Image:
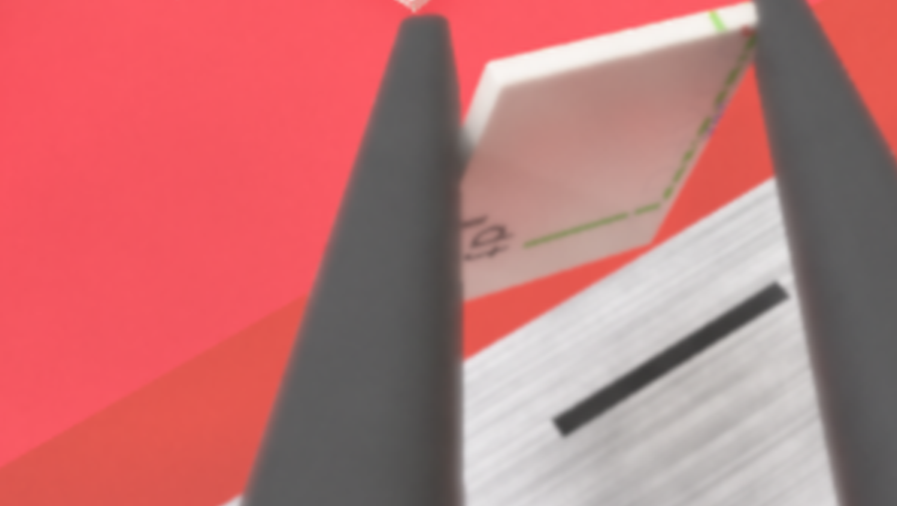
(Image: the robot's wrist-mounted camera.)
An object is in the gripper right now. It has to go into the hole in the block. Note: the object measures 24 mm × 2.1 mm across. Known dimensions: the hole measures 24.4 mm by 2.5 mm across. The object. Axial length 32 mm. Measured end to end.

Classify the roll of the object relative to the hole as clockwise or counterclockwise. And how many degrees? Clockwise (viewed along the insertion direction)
clockwise, 1 degree
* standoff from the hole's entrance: 15 mm
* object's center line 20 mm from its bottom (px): (593, 134)
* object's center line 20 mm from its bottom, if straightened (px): (468, 117)
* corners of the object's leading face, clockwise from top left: (394, 299), (638, 225), (649, 244), (404, 320)
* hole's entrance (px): (672, 357)
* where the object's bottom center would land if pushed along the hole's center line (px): (563, 368)
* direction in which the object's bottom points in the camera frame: [-0.33, 0.63, 0.71]
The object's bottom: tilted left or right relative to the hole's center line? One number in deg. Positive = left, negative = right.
26
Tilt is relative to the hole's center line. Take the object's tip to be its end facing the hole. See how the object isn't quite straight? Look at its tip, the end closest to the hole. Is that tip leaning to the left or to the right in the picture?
Left
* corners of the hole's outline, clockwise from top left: (549, 419), (776, 279), (791, 297), (563, 439)
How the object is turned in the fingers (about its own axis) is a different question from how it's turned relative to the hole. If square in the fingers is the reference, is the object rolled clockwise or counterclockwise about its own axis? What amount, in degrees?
counterclockwise, 24 degrees
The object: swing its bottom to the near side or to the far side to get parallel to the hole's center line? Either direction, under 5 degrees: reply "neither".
near side
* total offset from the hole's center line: 10 mm
